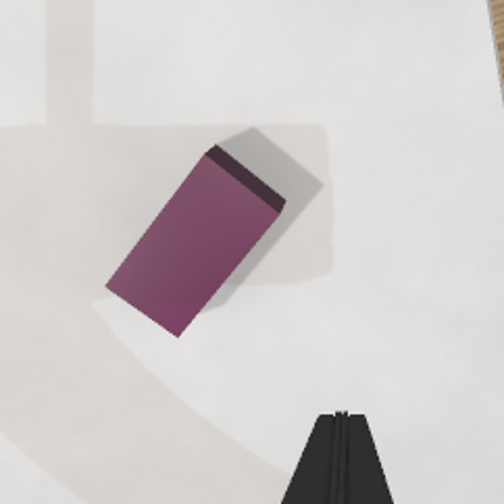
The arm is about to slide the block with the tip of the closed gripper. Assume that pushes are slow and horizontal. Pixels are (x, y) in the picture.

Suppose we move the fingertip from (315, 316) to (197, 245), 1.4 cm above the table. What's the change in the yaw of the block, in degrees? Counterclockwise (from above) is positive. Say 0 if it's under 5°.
0
